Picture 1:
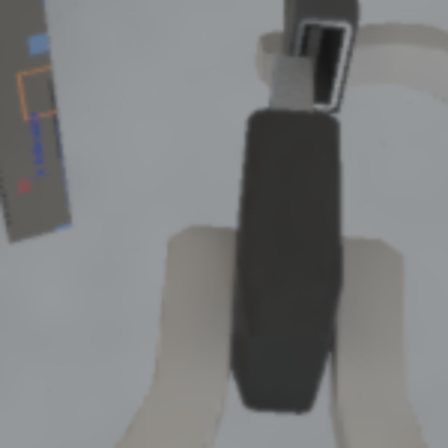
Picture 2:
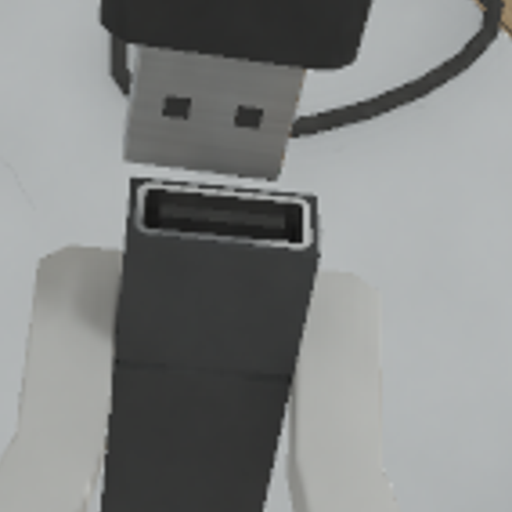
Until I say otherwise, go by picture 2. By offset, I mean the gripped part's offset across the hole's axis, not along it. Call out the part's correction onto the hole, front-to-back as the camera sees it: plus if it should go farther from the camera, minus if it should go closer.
-2.9 mm

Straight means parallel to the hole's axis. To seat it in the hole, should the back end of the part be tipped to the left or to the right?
left

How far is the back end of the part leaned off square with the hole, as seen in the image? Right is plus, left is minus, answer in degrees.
3.0°

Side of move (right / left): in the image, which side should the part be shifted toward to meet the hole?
Right
